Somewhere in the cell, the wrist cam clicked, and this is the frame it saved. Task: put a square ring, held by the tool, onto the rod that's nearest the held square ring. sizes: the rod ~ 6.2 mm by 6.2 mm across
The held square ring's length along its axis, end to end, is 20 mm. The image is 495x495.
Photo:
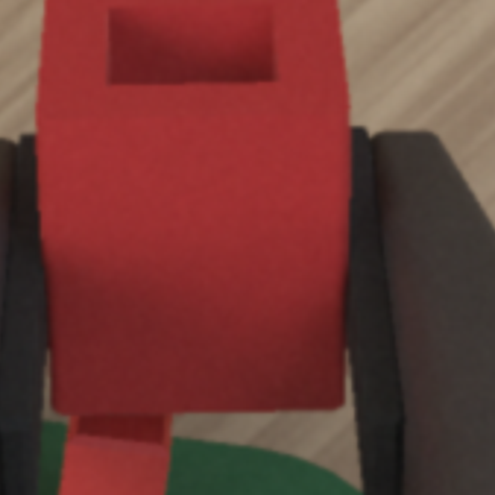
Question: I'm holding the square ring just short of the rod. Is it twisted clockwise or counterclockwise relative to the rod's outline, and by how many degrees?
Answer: Counterclockwise, 2 degrees.
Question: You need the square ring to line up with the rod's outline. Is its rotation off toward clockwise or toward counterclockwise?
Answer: It's off toward counterclockwise.
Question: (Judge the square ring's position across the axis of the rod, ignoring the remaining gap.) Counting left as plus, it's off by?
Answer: -3.8 mm
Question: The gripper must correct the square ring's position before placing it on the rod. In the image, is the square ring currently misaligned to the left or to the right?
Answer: To the right
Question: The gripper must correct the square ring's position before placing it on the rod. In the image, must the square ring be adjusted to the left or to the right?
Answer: To the left
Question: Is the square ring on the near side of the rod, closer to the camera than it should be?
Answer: No
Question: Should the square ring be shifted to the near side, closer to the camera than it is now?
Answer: Yes
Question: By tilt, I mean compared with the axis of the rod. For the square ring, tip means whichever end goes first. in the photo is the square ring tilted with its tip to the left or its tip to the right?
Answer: right
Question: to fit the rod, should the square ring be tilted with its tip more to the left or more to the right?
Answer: left
